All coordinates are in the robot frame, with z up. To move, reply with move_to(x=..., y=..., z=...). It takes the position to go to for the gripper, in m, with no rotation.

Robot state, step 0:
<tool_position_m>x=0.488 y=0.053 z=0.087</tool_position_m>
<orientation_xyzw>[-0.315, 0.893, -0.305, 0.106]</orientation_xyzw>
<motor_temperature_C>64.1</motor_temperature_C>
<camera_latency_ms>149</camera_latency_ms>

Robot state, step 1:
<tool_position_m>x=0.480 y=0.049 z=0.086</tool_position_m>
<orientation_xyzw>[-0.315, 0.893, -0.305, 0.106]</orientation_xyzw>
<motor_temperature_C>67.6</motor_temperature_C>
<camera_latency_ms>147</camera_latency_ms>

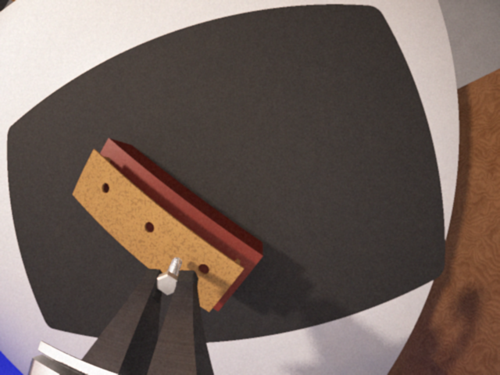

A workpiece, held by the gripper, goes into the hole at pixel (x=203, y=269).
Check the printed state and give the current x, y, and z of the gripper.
x=0.480 y=0.049 z=0.086

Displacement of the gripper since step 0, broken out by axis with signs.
x=-0.008 y=-0.004 z=-0.001

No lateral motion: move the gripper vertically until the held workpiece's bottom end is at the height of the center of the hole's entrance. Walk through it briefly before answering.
Now at x=0.480 y=0.049 z=0.086
Move by x=0.000 y=0.000 z=-0.006
x: 0.480 + 0.000 = 0.480
y: 0.049 + 0.000 = 0.049
z: 0.086 - 0.006 = 0.080
Answer: move_to(x=0.480, y=0.049, z=0.080)

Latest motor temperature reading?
67.6 C
